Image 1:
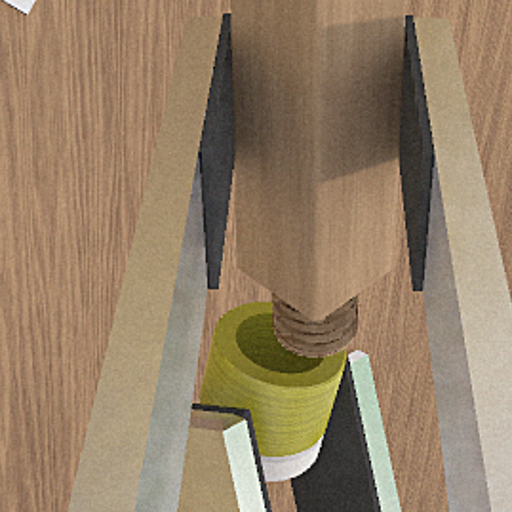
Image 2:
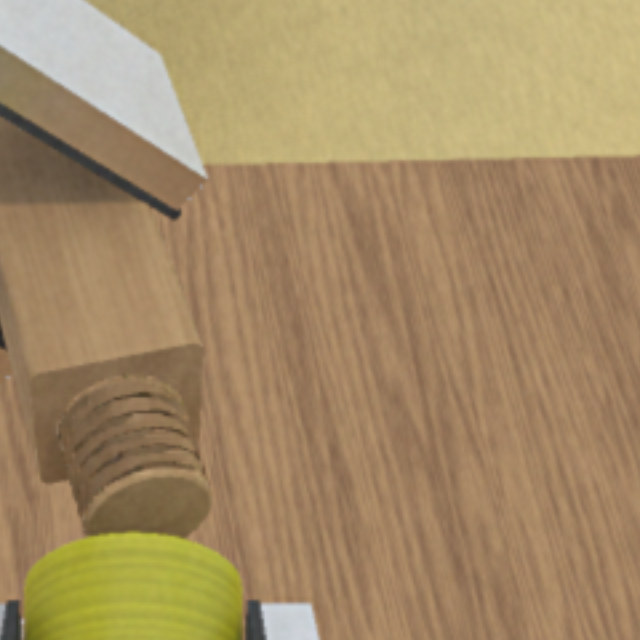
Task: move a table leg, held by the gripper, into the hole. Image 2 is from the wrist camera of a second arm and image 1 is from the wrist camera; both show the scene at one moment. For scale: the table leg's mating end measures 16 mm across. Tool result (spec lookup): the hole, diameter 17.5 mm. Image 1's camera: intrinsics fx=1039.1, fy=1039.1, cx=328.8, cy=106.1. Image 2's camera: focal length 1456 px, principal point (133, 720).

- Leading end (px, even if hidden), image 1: (315, 328)
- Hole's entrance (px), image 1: (280, 342)
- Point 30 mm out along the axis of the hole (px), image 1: (316, 208)
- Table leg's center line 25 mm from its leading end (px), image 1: (316, 221)
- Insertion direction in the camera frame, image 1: [-0.23, 0.88, 0.41]
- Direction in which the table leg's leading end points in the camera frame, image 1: [-0.01, 0.84, 0.53]
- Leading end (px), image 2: (149, 516)
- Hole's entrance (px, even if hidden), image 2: (133, 587)
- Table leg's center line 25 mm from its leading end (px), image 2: (100, 356)
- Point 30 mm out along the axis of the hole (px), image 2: (133, 378)
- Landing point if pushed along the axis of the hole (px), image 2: (149, 564)
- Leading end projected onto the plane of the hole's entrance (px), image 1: (307, 355)
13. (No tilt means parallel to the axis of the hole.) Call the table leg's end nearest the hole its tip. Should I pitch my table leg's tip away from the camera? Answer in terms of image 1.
No.
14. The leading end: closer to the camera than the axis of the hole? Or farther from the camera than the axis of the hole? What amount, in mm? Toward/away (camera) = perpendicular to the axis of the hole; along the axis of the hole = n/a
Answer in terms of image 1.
2 mm closer
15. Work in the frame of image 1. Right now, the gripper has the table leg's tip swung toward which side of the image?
Right
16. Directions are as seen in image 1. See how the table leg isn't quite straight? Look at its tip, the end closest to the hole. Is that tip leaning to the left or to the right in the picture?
Right
